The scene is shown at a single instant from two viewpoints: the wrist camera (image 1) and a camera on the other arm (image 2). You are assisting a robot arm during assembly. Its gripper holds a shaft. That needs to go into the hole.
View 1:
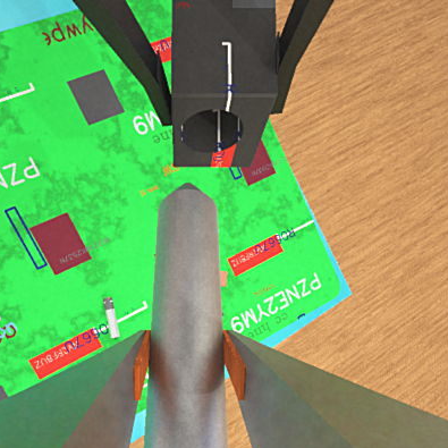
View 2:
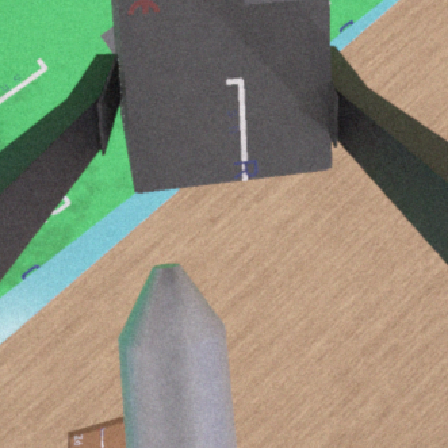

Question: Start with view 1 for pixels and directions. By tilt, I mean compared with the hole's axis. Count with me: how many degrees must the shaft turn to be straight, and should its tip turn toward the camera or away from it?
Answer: 21 degrees, toward the camera.
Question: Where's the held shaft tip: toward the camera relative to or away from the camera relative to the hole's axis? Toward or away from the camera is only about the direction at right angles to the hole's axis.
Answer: Toward
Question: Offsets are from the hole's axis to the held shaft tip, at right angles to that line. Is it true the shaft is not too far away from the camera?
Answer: Yes
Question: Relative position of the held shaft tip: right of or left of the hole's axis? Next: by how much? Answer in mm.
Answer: Left, 10.8 mm
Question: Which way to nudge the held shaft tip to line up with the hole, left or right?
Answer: Right
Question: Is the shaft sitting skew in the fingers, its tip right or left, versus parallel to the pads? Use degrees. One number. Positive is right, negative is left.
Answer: 1
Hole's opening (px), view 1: (211, 133)
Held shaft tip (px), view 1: (187, 188)
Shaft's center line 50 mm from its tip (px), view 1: (186, 283)
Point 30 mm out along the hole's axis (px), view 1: (212, 197)
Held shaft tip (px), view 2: (166, 265)
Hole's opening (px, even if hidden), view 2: (203, 148)
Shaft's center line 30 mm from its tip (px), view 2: (177, 399)
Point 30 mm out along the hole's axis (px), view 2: (210, 263)
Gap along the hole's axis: 27.4 mm
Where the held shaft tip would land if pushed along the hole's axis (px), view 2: (158, 157)
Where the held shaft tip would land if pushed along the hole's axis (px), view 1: (187, 129)
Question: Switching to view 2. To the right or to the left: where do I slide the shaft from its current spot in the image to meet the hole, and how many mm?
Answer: To the right, 10.6 mm
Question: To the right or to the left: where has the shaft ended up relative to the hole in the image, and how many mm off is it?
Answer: To the left, 10.6 mm
